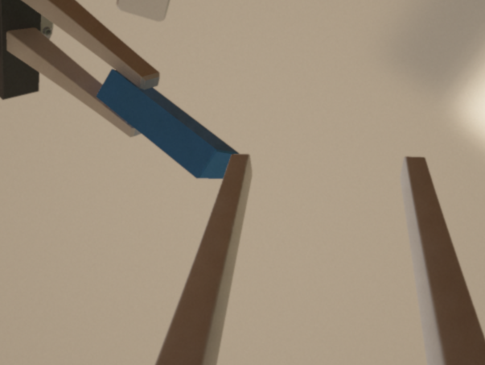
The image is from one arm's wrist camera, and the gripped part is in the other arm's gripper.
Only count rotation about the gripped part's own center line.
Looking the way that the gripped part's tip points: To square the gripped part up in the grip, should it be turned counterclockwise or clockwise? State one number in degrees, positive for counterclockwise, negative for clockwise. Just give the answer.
-28
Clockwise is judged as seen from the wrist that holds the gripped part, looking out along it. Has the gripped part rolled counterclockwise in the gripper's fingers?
yes
